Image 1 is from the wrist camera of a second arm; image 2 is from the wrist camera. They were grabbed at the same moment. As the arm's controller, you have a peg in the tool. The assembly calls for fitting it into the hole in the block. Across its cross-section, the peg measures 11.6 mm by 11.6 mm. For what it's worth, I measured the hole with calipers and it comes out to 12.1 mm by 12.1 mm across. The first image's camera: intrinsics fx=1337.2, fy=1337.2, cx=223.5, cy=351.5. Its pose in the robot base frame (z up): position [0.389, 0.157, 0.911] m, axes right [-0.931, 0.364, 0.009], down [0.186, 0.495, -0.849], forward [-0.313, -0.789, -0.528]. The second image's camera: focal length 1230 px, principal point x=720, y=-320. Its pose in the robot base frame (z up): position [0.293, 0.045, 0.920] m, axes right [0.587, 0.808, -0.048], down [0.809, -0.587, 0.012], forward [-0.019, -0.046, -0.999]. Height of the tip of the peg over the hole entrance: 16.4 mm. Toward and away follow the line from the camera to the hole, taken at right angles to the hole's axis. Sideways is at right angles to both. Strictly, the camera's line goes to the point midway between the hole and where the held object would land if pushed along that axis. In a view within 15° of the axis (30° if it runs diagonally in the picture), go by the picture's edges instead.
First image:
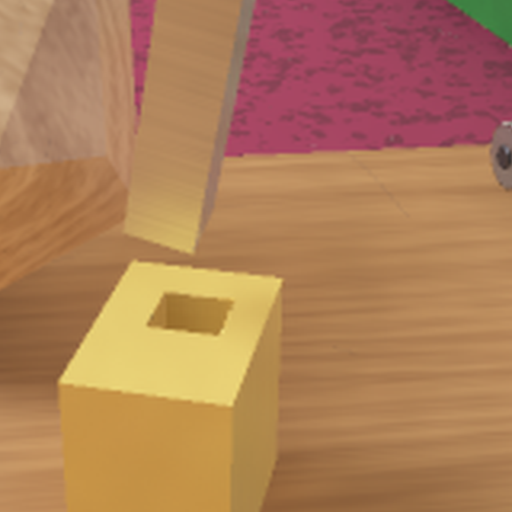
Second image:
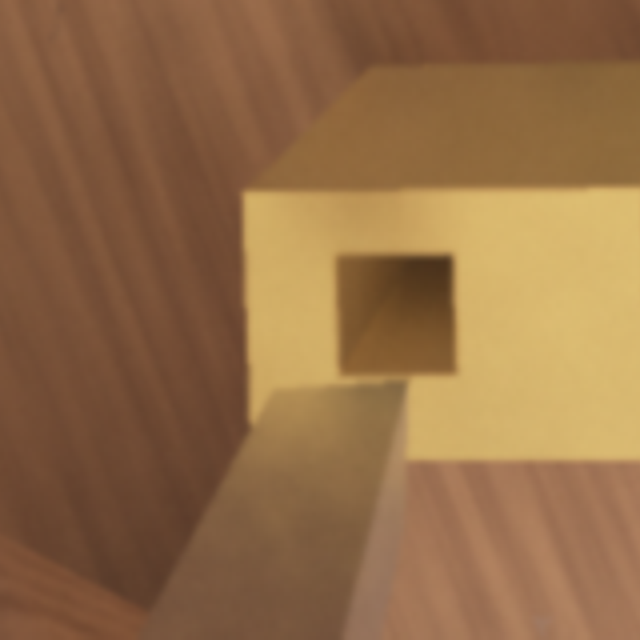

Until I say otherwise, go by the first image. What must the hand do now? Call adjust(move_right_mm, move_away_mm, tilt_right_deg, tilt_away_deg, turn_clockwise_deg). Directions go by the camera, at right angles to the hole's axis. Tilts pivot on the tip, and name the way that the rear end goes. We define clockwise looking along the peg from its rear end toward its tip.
adjust(3.6, -0.9, -8, 15, -2)

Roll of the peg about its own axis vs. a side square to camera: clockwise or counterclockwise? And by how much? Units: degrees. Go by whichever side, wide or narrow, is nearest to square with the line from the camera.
Clockwise, 11°
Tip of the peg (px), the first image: x=168, y=221
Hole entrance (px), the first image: x=191, y=312
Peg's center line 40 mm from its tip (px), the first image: x=206, y=5
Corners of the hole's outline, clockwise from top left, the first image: x=166, y=291, x=234, y=299, x=218, y=335, x=146, y=326
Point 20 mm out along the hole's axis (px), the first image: x=191, y=203
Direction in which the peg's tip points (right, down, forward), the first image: [-0.16, 0.68, 0.71]
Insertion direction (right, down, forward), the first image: [-0.01, 0.85, 0.53]
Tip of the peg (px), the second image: x=338, y=456
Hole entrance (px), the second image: x=395, y=315
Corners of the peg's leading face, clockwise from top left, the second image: x=273, y=388, x=409, y=379, x=404, y=524, x=265, y=536
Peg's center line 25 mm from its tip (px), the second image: x=284, y=609
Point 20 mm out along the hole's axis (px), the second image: x=321, y=440
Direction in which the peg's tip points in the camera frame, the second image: [-0.15, 0.20, 0.97]
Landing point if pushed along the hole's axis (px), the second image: x=397, y=351
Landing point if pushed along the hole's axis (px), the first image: x=170, y=310
